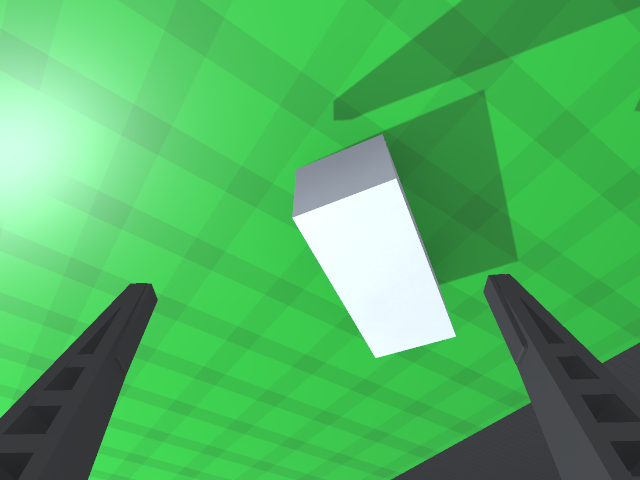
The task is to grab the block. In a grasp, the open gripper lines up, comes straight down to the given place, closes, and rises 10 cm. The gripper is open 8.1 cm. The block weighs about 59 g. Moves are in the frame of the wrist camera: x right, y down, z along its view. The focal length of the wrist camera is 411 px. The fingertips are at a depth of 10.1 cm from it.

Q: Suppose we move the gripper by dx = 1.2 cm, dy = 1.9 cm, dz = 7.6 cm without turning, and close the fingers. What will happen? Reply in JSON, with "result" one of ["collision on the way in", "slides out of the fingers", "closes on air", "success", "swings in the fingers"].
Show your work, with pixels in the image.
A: Open fingertips: [254, 314] and [442, 309]
Their height above the table: 0.5 cm
Way in: clear.
The fingers overlap it by 2.4 cm from their tips.
They meet a corner or a slope.
That's too steep for friction to hold.
Answer: {"result": "slides out of the fingers"}

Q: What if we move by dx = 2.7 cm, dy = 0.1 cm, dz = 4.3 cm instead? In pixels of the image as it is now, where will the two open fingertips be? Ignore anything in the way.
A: [282, 277] and [513, 272]
